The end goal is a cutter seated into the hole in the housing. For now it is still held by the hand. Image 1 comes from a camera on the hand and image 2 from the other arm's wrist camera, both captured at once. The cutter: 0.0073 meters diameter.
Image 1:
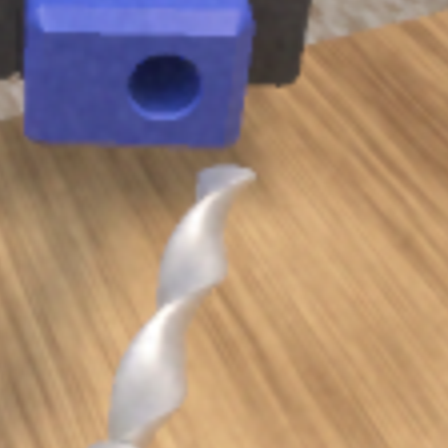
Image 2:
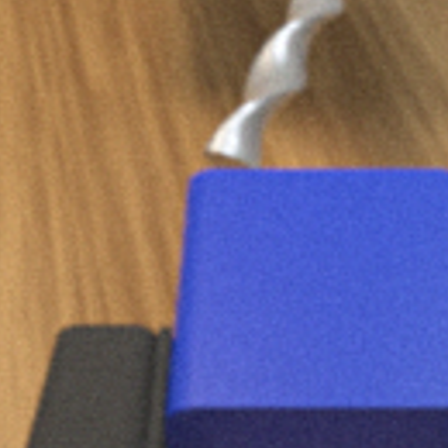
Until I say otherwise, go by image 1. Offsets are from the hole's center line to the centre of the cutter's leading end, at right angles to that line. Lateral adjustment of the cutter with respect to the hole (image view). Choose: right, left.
Left

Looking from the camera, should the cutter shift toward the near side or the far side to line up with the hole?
Near side

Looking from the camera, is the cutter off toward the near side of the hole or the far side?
Far side

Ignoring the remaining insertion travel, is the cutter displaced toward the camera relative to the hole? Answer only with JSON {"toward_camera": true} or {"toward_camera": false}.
{"toward_camera": false}

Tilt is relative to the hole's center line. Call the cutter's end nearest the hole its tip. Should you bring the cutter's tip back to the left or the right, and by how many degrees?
The left, 19°
